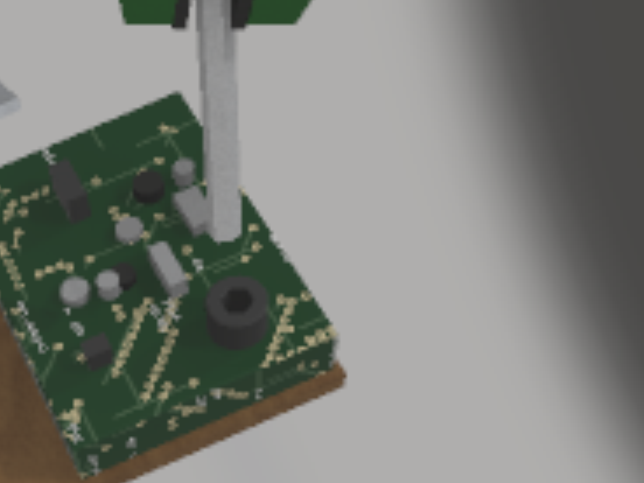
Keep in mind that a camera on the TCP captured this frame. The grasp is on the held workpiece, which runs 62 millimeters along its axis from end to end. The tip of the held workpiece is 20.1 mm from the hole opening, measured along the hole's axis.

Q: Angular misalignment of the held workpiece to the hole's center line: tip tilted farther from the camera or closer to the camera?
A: closer
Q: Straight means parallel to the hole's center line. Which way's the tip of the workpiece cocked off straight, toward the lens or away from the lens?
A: Toward
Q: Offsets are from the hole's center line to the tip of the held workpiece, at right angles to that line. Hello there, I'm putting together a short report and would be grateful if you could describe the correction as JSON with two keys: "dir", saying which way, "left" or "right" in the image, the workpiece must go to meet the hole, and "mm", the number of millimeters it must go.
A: {"dir": "right", "mm": 2}
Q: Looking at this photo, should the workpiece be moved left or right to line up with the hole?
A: It should be moved right.
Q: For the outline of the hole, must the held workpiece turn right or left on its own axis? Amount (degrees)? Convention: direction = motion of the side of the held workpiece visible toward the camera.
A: Hard to tell from this view: probably between 21 degrees left and 13 degrees right. A closer look or another angle would help.
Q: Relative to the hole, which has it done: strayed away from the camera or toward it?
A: toward
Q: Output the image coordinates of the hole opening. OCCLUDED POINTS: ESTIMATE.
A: (236, 299)
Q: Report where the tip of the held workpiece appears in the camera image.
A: (225, 235)
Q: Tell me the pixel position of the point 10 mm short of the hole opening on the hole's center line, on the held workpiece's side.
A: (235, 265)
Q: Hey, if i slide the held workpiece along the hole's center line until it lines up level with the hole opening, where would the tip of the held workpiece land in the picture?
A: (227, 307)
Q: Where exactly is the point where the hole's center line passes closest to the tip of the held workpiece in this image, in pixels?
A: (234, 227)
